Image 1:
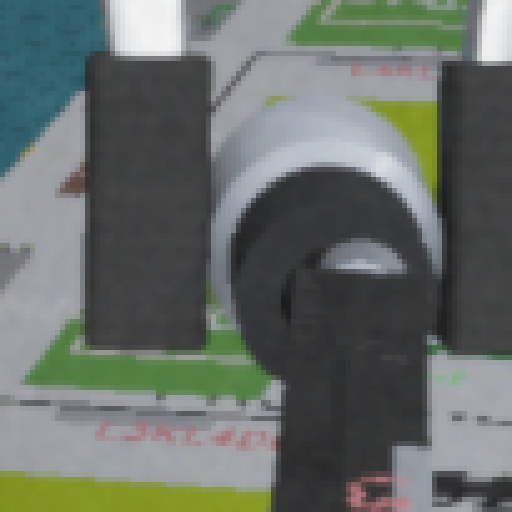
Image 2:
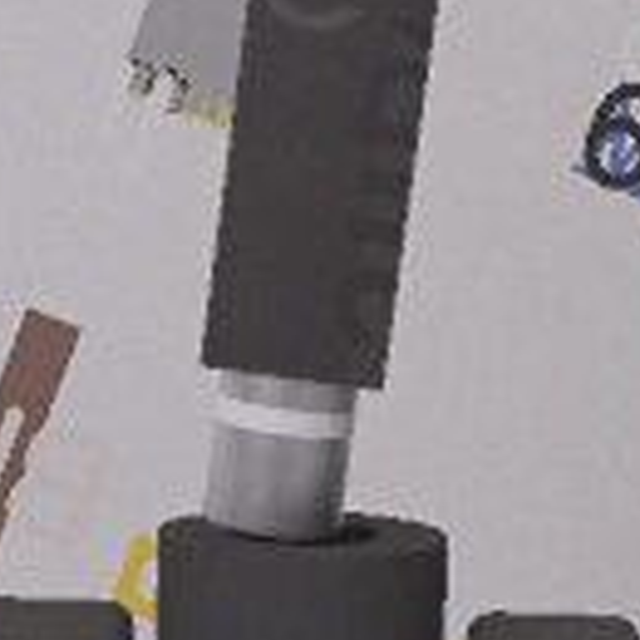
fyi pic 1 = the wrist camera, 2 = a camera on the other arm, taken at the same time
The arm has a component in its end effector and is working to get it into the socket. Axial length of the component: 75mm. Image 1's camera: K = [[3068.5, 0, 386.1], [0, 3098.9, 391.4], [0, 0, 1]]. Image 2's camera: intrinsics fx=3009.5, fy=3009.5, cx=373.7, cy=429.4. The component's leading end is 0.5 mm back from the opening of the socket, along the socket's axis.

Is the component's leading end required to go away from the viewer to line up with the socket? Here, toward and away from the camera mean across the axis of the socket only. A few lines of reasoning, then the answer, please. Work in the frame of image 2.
Image 2: leading end at (270, 525), socket at (303, 532)
Image 1: leading end at (360, 286), socket at (336, 300)
Let g be the gap along the axis, d the offset away from image 2's camera, and s the offset to the right in image 2
s ≈ -1.7 mm
In image 2 it looks 0.3 mm out along the axis: 0.99 g + 0.17 d = 0.3
In image 1 it looks -0.5 mm out along the axis: 0.34 g + 0.91 d - 0.25 s = -0.5
Solving: g = 0.5 mm, d = -1.2 mm
So: Yes

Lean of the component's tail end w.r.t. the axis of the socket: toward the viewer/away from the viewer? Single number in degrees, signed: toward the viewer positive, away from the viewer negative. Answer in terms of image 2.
0

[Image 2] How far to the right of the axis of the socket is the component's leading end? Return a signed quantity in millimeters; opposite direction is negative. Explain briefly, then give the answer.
Leading end at (270, 525), socket at (303, 532)
Gap along the axis ≈ 0.5 mm
Pushed straight in, it lands at (270, 535)
Its miss has a component of 33.2 px to the left
Scale that way ≈ 19.47 px/mm
Offset = 33.2 / 19.47 = 1.7 mm
So: -1.7

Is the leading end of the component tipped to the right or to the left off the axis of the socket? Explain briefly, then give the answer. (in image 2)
Leading end at (270, 525)
20 mm back along its center line: (324, 136)
If it were straight, that would be at (282, 133)
The difference has a component of 41.8 px to the right
At about 19.9 px/mm, that's 41.8 / 19.9 = 2.1 mm
Its tail end leans asin(2.1 / 20) = 6° that way, so its leading end points to the left
So: Left
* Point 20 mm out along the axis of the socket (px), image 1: (361, 399)
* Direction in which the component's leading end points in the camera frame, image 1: [0.01, -0.35, 0.94]
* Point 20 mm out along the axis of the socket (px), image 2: (315, 143)
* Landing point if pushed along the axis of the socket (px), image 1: (360, 284)
